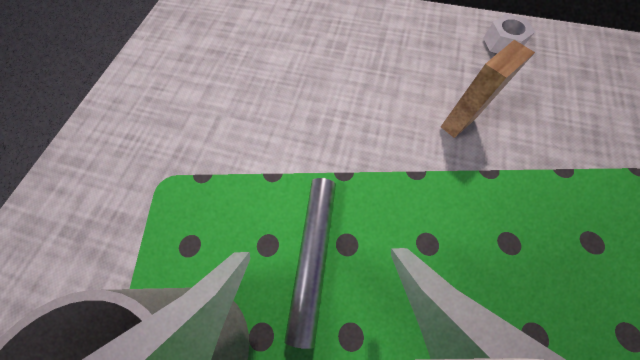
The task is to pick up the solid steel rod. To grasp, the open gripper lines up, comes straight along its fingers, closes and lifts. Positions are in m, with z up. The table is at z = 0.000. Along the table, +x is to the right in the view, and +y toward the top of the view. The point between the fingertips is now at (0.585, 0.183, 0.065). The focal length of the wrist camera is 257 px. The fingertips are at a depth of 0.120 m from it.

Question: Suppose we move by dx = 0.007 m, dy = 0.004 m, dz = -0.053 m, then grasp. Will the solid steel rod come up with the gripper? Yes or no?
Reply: Yes
